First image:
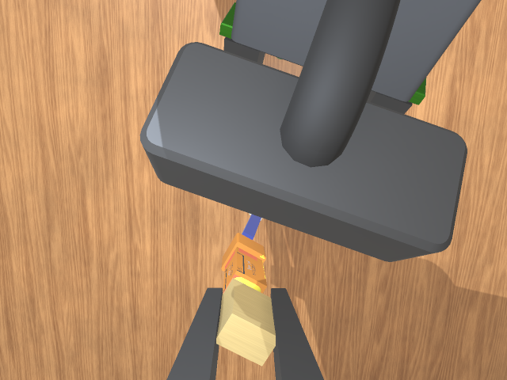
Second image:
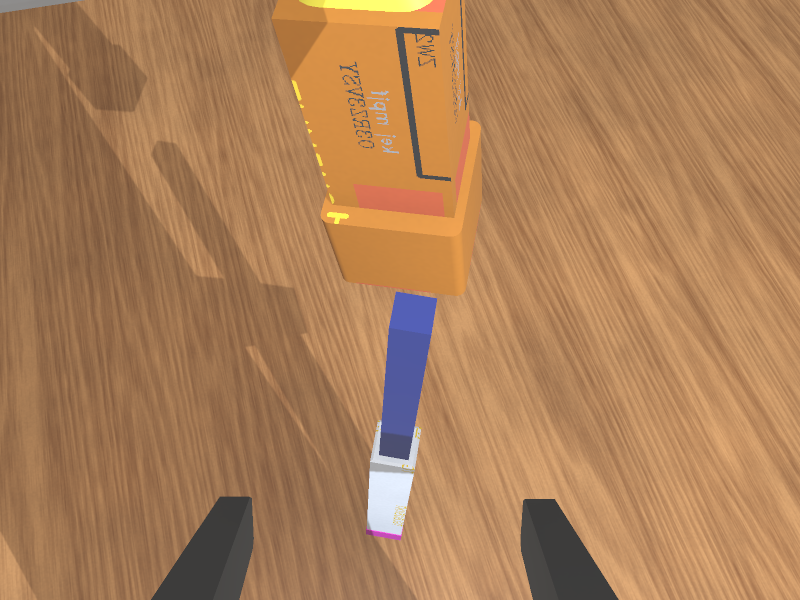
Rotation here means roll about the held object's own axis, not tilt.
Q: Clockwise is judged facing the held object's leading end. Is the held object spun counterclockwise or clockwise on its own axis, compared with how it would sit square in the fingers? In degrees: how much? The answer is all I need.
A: counterclockwise, 30°
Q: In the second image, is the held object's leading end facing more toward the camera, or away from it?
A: away
